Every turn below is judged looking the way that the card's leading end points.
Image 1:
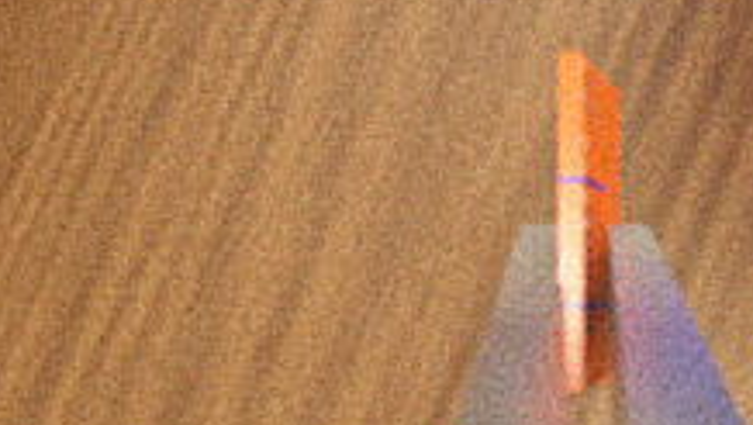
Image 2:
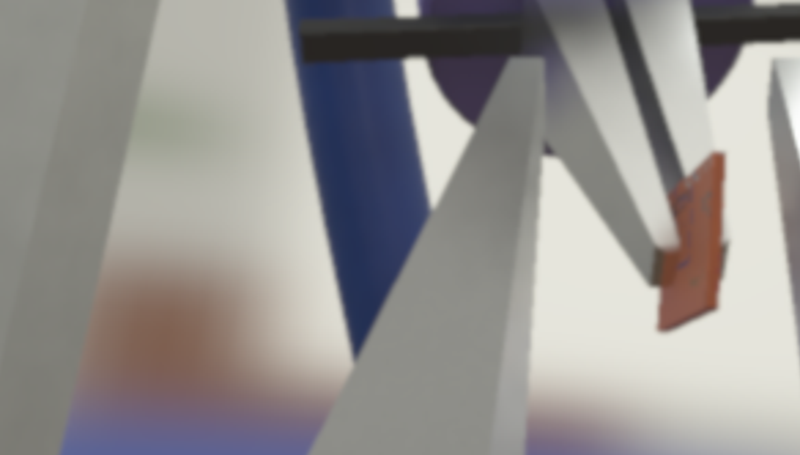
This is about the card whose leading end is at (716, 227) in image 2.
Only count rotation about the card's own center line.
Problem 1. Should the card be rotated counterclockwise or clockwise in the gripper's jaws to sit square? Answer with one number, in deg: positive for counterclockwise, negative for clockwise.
-12
